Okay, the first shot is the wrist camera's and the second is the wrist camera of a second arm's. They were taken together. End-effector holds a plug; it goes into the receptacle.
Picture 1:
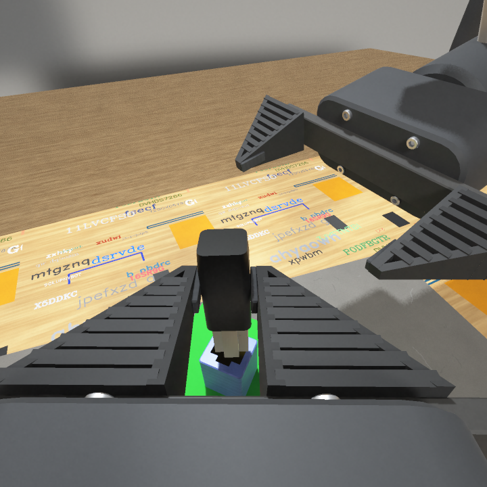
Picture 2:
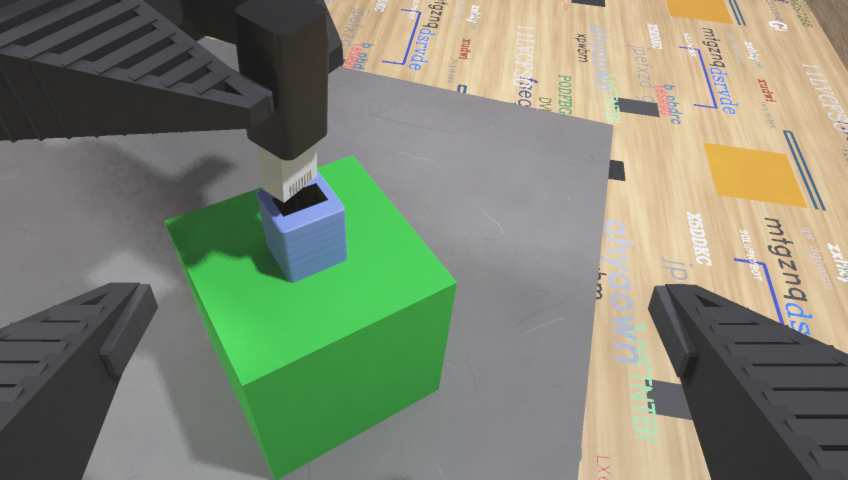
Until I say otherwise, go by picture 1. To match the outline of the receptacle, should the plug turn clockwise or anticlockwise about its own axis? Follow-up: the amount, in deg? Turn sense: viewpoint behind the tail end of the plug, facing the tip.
24 degrees clockwise

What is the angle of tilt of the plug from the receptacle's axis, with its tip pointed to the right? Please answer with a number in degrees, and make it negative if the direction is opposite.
0

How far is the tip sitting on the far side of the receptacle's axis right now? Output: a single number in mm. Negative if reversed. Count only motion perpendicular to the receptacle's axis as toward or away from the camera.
-1

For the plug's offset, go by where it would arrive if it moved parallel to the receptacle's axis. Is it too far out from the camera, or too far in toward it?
Too far in toward the camera, 1 mm.

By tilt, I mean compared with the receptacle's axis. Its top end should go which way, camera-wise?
Toward the camera.

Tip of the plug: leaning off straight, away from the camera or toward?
Toward

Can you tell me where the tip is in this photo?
[232, 343]

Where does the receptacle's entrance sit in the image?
[228, 350]

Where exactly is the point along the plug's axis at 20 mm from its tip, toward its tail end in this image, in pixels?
[228, 305]

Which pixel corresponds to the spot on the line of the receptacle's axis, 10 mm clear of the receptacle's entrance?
[227, 335]

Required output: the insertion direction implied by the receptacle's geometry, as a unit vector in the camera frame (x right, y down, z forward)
[0.03, 0.76, 0.65]

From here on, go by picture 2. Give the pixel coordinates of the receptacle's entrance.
[300, 199]

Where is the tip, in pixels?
[290, 183]

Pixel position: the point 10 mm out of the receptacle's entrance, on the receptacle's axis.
[296, 169]

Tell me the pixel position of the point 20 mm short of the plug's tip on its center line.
[286, 117]

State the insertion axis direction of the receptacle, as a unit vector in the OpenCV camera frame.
[-0.06, 0.66, 0.75]

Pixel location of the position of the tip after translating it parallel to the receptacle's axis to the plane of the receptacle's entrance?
[292, 201]

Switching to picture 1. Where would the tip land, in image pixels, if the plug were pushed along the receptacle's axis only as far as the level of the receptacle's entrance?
[233, 352]

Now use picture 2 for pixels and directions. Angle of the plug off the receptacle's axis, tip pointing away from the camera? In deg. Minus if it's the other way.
3

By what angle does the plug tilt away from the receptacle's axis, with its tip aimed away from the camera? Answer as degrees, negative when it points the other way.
3

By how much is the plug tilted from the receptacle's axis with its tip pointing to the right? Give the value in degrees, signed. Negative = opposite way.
-4

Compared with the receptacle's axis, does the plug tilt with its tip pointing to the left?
Yes
